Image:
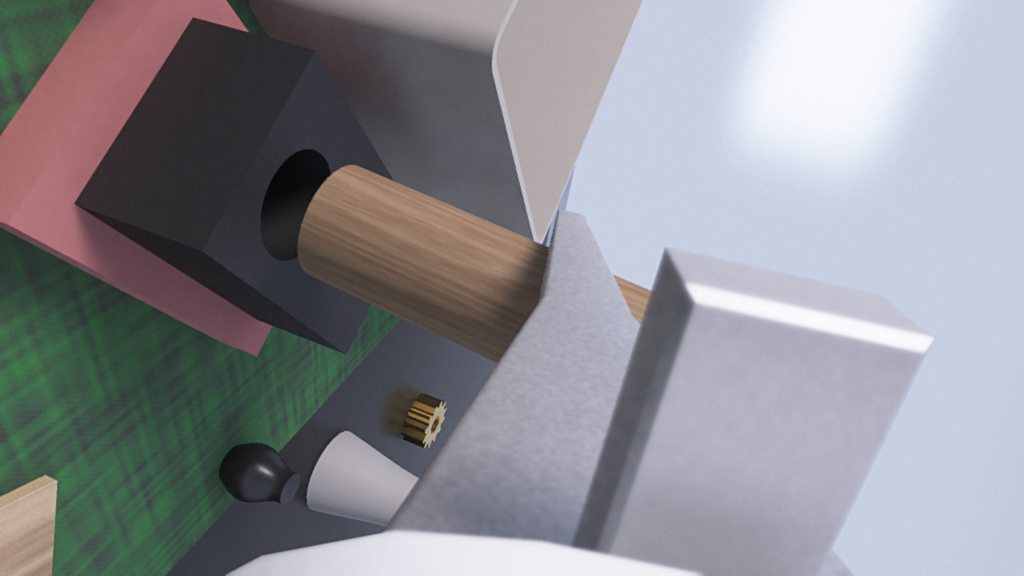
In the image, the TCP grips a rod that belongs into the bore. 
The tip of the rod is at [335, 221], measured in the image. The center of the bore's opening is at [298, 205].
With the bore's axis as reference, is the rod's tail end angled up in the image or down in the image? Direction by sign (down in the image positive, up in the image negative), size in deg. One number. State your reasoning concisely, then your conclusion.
Tip at [335, 221]
30 mm back along its center line: [461, 277]
If it were straight, that would be at [464, 264]
The difference has a component of 13.3 px down in the image
At about 5.02 px/mm, that's 13.3 / 5.02 = 2.6 mm
Its tail end leans asin(2.6 / 30) = 5° that way, so its tip points up in the image
=> +5

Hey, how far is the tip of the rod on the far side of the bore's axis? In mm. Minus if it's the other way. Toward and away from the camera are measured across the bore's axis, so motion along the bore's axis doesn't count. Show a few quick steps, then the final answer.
Tip at [335, 221], bore at [298, 205]
Gap along the axis ≈ 12.7 mm
Pushed straight in, it lands at [284, 204]
Its miss has a component of 14.1 px toward the camera
Scale that way ≈ 2.64 px/mm
Offset = 14.1 / 2.64 = 5.3 mm
=> -5.3

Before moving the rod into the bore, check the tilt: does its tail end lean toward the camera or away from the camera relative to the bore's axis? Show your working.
If it were straight, the rod would be seen about 61° from end-on
It's seen about 63° from end-on
Its tail end leans 63 - 61 = 2° away from the camera, so its tip points toward the camera
=> away

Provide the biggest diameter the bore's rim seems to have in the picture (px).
116 px

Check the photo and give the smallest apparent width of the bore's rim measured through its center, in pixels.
65 px

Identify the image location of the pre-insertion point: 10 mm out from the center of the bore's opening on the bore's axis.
[337, 218]

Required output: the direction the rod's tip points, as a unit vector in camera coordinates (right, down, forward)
[-0.89, -0.40, 0.21]
